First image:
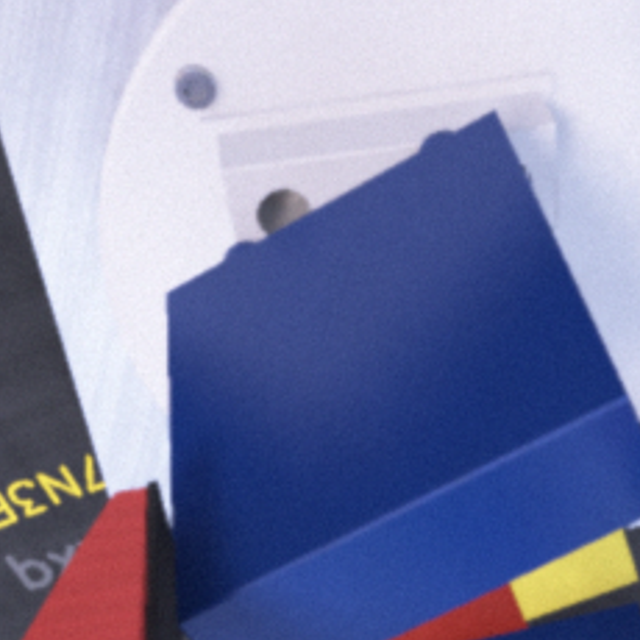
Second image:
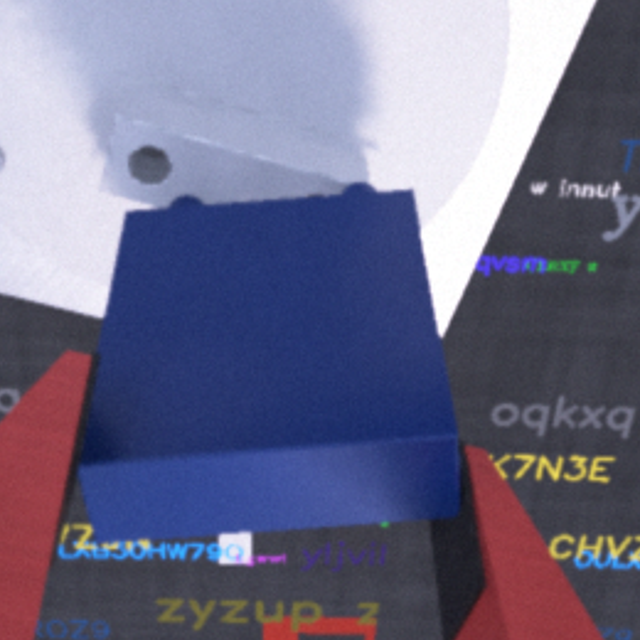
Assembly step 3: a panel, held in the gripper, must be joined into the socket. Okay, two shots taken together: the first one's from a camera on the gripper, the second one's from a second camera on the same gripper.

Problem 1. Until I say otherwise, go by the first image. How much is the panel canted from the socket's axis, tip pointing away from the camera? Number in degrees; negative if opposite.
0
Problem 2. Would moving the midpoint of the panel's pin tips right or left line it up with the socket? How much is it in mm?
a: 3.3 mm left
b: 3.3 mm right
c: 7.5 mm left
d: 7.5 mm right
d
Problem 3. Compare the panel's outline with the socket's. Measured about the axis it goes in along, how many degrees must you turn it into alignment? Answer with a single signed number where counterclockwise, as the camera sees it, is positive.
-22 degrees
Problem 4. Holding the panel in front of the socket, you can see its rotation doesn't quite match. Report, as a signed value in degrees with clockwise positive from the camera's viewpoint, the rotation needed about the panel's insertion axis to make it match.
+22 degrees
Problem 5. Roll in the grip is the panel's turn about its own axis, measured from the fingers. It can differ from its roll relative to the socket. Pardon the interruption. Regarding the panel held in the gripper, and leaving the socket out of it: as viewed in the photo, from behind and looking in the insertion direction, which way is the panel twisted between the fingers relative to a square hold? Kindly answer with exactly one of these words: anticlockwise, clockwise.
anticlockwise
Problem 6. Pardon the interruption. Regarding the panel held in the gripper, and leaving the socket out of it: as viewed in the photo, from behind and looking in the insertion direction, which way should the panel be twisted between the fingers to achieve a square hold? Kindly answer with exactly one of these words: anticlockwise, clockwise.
clockwise
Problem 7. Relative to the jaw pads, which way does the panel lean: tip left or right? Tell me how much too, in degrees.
0°
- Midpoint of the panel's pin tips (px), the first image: (343, 209)
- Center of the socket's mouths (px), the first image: (395, 200)
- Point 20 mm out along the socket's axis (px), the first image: (414, 266)
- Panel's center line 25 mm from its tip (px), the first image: (363, 294)
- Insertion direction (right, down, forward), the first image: [-0.16, -0.68, 0.72]
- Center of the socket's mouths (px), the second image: (234, 190)
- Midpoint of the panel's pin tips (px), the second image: (273, 204)
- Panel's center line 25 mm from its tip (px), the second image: (273, 274)
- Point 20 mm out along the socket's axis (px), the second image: (231, 244)
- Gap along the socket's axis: 0.9 mm
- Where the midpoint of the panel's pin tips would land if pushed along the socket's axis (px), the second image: (273, 202)
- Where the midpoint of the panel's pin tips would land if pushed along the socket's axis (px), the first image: (342, 206)
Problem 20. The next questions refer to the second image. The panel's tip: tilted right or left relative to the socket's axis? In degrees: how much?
0°
